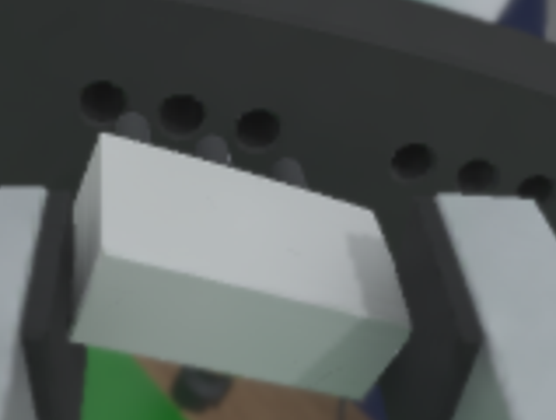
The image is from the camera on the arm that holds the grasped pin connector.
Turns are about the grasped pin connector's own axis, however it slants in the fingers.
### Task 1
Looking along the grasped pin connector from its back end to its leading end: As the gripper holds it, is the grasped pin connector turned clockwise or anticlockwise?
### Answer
Clockwise
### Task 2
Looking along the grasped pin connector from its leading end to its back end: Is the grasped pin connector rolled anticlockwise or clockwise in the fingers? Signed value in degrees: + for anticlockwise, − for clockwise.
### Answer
20.5
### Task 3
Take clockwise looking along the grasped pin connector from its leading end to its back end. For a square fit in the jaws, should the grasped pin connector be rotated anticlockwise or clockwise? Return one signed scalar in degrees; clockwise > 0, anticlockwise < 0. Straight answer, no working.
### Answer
20.5
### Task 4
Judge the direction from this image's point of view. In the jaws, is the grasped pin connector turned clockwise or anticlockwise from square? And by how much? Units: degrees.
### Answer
Clockwise, 20.5 degrees
